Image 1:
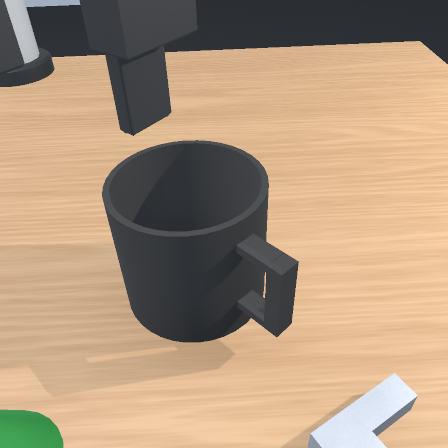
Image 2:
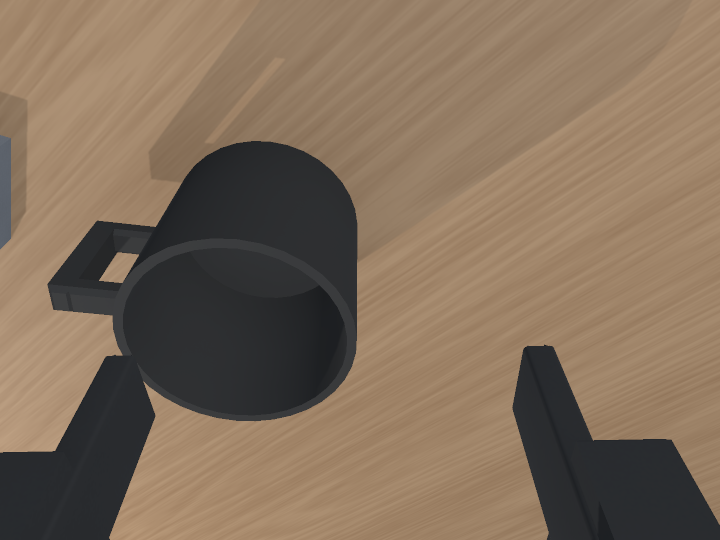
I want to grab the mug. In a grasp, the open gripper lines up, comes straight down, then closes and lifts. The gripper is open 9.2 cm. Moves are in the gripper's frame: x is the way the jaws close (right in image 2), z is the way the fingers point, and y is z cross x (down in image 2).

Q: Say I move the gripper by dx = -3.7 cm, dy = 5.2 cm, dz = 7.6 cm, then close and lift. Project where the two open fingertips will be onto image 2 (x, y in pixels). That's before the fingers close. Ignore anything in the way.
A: (146, 338) and (366, 333)

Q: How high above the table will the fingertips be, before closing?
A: 5.4 cm

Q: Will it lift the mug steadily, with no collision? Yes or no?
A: Yes
